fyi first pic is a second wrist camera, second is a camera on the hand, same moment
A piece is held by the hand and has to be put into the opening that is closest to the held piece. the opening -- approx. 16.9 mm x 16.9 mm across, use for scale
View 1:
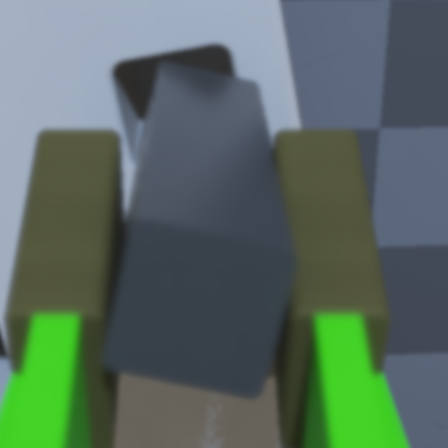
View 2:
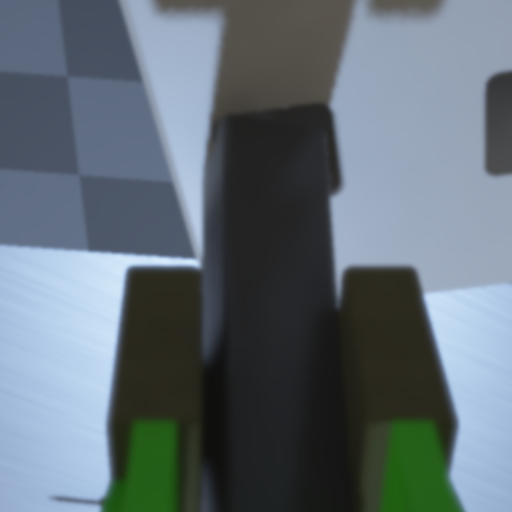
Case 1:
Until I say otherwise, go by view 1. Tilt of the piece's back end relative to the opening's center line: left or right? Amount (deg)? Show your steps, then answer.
Tip at (198,121)
50 mm back along its center line: (198,253)
If it were straight, that would be at (196,311)
The difference has a component of 0.4 px right
At about 9.94 px/mm, that's 0.4 / 9.94 = 0.0 mm
Its back end leans asin(0.0 / 50) = 0° that way
=> 0 deg
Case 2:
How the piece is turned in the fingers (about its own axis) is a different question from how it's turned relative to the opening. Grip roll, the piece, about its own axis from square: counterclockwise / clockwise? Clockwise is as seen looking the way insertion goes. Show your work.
Across its tip, its midline runs from (146,109) to (249,132)
Square in the fingers, that would run from (145,121) to (250,121)
So it's rolled about 13° clockwise
=> clockwise
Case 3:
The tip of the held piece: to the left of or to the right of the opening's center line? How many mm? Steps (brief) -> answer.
Tip at (198,121), opening at (180,110)
Gap along the axis ≈ 1.2 mm
Pushed straight in, it lands at (198,118)
Its miss has a component of 18.1 px right
Scale that way ≈ 7.05 px/mm
Offset = 18.1 / 7.05 = 2.6 mm
=> right, 2.6 mm
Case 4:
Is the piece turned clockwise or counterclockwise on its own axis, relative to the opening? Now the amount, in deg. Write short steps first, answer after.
Across its tip, its midline runs from (146,109) to (249,132)
Matched to the opening, that would run from (146,130) to (249,111)
So it's rolled about 24° clockwise
=> clockwise, 24 deg
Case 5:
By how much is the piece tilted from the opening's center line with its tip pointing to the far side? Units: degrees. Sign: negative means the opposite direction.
8
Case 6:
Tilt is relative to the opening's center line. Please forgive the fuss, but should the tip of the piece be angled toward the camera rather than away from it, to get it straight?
Yes
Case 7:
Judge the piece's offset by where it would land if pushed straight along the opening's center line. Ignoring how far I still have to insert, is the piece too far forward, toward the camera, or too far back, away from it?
It's too far back.
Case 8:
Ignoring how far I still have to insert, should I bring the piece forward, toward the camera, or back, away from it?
I should bring it forward.
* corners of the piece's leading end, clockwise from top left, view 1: (158,59), (261,82), (237,181), (135,159)
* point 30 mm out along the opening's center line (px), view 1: (175,206)
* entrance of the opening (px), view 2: (279,158)
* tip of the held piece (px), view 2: (262,157)
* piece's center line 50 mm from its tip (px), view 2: (272,477)
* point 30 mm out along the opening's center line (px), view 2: (289,314)
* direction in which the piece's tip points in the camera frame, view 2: [-0.02, -0.85, 0.53]
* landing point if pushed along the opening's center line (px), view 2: (262,151)
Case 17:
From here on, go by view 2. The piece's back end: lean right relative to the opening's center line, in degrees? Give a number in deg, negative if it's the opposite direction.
-1
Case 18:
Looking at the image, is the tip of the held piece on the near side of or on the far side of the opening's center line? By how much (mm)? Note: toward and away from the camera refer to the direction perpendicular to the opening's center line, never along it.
near side, 1.4 mm
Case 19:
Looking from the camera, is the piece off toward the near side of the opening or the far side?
Near side
